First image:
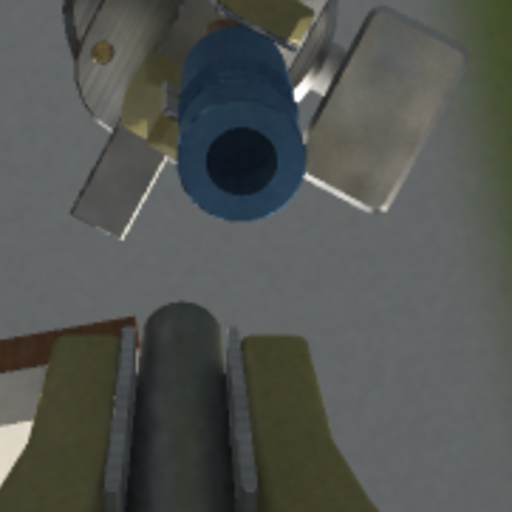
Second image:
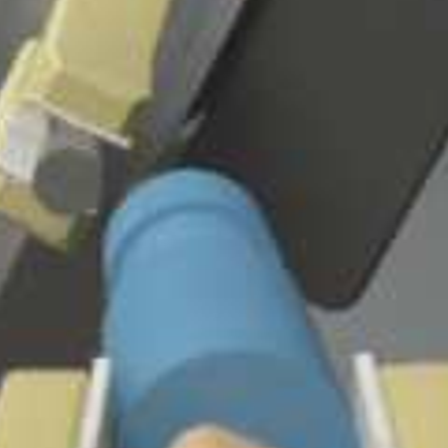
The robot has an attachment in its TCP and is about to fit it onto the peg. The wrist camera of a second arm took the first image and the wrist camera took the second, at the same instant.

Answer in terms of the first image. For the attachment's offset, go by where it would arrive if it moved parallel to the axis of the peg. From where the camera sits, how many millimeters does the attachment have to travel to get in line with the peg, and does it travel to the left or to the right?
7.3 mm, to the left
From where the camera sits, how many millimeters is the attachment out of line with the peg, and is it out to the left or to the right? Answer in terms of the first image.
7.3 mm, to the right
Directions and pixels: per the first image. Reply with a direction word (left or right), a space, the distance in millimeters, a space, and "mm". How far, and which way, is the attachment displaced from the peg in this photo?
right 7.3 mm
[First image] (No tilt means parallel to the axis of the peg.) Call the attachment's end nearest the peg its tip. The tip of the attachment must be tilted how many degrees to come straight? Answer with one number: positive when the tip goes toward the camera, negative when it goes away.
+2°
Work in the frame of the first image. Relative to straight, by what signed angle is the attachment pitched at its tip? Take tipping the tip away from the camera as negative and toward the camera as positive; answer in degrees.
-2°
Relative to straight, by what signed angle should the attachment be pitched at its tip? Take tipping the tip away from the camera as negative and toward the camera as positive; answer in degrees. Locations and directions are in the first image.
+2°
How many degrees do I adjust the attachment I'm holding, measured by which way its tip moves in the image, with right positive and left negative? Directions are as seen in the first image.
2°
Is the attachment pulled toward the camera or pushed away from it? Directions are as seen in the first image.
pulled
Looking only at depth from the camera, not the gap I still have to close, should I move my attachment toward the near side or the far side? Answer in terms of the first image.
Toward the far side.
